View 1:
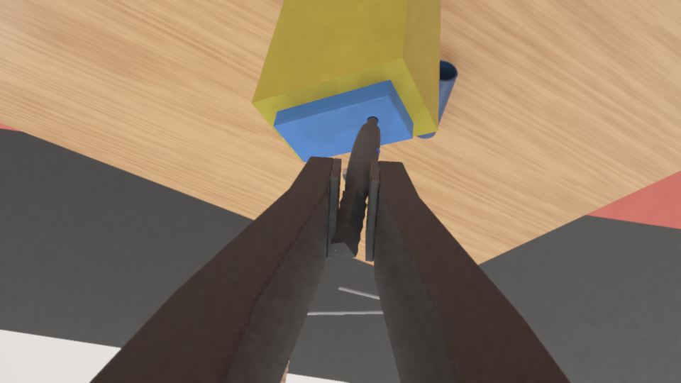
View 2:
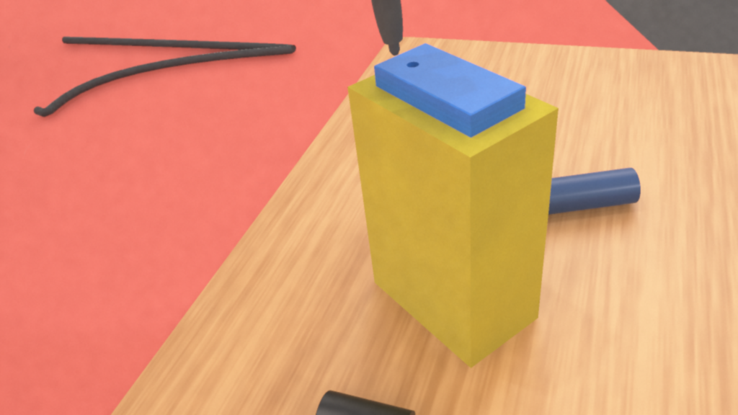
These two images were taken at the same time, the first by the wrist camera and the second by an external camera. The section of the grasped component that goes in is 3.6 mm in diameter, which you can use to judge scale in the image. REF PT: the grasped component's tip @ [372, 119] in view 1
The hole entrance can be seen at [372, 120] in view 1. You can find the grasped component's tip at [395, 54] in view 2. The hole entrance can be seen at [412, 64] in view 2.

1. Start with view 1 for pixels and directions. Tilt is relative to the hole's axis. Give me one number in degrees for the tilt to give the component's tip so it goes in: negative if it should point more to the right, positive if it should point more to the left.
+3.9°
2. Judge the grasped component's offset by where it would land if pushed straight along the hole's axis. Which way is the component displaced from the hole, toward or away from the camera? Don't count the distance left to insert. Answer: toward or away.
toward
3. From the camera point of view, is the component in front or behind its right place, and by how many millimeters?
In front, 5.5 mm
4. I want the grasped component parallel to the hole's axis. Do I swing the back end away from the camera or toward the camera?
away
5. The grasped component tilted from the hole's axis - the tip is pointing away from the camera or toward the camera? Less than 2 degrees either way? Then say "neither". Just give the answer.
away
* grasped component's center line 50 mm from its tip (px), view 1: [345, 241]
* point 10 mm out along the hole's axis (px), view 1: [370, 142]
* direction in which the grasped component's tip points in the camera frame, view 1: [0.19, -0.75, 0.63]
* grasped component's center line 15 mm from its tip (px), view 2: [387, 11]
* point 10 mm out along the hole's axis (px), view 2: [411, 36]
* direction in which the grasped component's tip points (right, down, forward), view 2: [0.18, 0.71, 0.68]
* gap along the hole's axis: 4.7 mm
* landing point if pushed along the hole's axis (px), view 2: [396, 67]
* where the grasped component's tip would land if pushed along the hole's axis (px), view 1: [374, 109]
